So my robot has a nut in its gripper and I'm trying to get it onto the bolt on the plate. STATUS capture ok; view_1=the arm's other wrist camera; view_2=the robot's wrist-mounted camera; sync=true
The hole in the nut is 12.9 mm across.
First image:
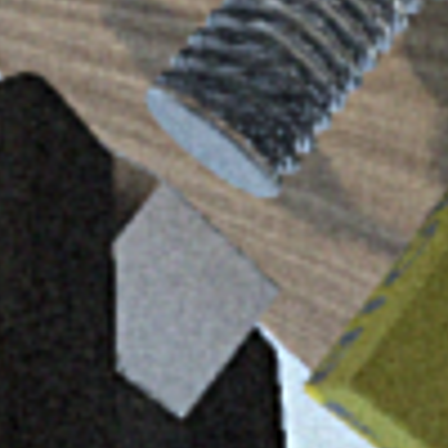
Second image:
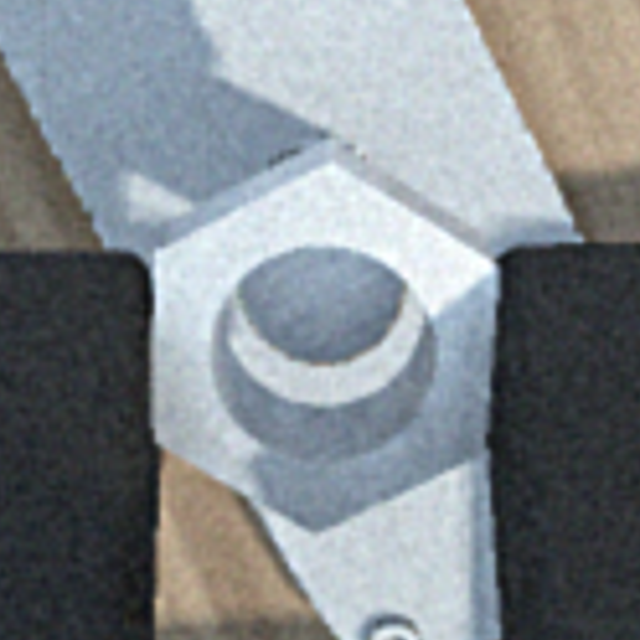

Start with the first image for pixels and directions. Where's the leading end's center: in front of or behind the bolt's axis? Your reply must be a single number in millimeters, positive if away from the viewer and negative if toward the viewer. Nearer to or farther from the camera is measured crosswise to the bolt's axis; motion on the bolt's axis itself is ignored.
-0.1
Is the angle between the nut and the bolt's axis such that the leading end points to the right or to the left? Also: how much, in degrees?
0°
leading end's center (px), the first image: (160, 210)
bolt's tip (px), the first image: (207, 147)
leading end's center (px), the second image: (323, 309)
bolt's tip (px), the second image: (322, 285)
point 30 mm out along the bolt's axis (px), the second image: (325, 439)
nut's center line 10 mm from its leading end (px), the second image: (322, 355)
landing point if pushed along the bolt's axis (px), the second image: (322, 288)
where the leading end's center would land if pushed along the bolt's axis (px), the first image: (209, 148)
